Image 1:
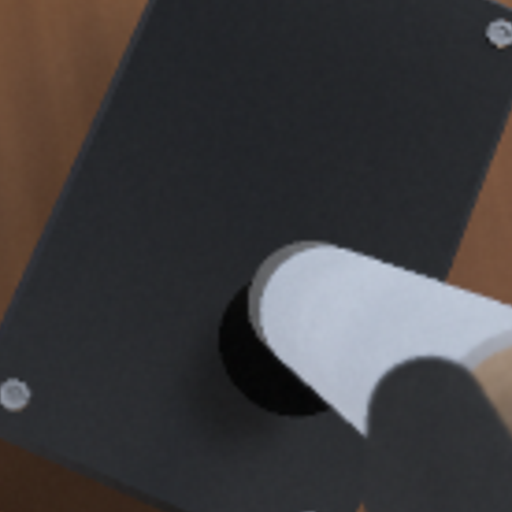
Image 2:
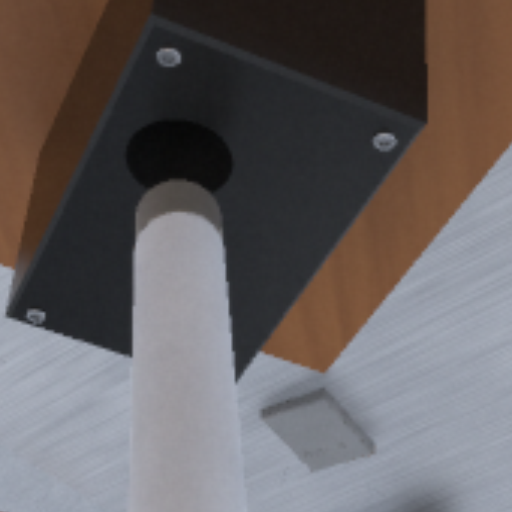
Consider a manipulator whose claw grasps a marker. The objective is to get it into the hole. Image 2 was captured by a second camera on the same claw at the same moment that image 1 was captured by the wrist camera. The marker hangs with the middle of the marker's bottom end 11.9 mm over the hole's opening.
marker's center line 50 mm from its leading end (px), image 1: (382, 345)
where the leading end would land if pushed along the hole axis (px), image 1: (285, 326)
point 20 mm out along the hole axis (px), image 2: (168, 241)
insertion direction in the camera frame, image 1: [-0.10, 0.25, 0.96]
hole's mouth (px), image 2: (179, 160)

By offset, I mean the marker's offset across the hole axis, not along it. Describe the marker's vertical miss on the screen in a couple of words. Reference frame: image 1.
Too far up
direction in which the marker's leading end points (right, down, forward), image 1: [0.02, -0.11, 0.99]
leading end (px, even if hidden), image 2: (178, 217)
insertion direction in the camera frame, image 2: [0.07, -0.81, 0.59]
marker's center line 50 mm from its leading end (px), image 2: (182, 363)
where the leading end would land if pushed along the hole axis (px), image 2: (184, 170)
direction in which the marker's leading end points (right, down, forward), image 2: [-0.05, -0.55, 0.83]
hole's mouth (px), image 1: (292, 343)
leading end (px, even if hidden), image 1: (308, 301)

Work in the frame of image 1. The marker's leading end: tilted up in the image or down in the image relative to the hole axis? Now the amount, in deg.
up, 21°

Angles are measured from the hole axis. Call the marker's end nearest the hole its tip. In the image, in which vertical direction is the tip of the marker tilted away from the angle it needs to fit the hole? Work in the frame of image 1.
Up

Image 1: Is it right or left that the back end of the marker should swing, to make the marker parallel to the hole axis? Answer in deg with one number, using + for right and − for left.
6

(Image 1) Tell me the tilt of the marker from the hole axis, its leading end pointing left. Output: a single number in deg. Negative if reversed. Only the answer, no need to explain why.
-6
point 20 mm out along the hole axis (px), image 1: (334, 302)
